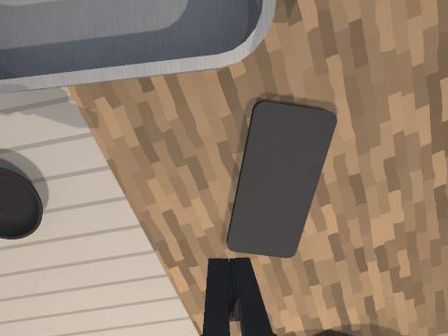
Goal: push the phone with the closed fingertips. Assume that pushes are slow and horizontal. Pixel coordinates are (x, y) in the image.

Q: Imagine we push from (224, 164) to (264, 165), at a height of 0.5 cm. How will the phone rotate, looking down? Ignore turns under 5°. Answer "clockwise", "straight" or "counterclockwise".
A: clockwise
